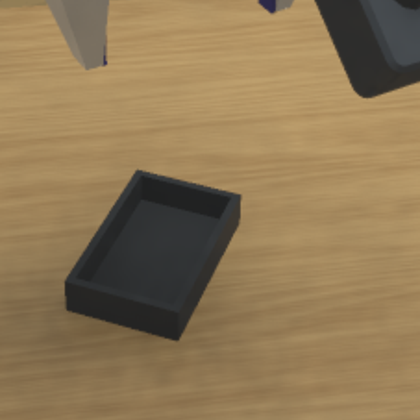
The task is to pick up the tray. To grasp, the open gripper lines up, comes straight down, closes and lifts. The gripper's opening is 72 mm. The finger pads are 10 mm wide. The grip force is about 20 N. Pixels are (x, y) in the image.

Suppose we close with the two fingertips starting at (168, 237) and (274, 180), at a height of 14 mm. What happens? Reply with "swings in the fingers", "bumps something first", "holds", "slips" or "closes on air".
holds
